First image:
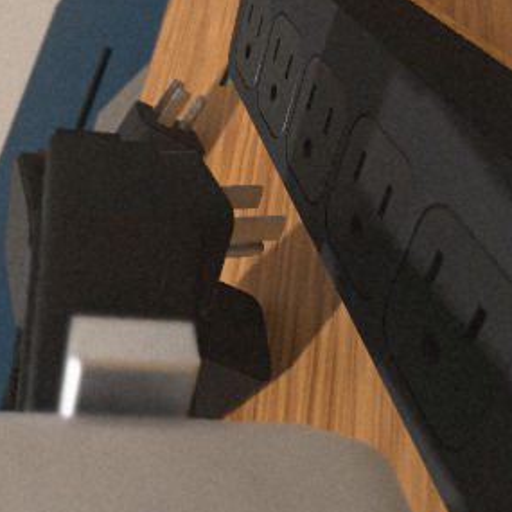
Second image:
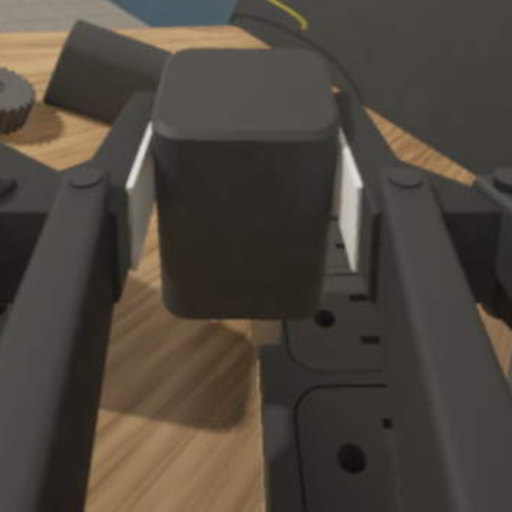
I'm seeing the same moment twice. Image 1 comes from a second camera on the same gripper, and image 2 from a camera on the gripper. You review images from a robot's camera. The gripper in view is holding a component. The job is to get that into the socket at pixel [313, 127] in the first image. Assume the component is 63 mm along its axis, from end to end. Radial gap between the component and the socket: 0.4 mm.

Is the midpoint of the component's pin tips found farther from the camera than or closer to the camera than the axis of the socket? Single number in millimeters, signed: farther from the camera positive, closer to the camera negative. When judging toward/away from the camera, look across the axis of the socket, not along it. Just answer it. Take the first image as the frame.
8.0

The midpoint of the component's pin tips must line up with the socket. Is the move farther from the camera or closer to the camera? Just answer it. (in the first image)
Closer

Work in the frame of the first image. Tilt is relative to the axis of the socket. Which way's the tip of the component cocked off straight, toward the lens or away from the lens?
Away

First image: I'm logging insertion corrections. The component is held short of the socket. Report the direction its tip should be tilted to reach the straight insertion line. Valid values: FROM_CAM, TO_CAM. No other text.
TO_CAM

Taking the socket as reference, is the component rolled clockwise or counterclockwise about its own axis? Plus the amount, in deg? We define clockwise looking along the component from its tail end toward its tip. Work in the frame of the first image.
Clockwise, 1 degree

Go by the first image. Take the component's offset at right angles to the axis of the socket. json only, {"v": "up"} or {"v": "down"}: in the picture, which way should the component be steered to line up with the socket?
{"v": "up"}

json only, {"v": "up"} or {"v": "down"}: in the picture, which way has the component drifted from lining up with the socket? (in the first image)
{"v": "down"}

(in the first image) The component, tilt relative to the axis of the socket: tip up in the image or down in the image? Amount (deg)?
Up, 5 degrees
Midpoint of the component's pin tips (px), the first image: (266, 228)
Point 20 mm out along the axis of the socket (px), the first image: (234, 120)
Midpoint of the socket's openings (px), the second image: (347, 318)
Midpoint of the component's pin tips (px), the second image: (241, 314)
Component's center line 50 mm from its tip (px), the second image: (244, 139)
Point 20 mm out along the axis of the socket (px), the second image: (351, 246)
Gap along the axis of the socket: 7.5 mm
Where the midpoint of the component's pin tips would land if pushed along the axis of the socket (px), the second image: (241, 341)
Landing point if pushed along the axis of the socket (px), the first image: (294, 230)

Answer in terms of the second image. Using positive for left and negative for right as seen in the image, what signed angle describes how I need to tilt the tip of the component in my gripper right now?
-2°

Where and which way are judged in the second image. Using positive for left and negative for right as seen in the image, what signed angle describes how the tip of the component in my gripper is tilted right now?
2°
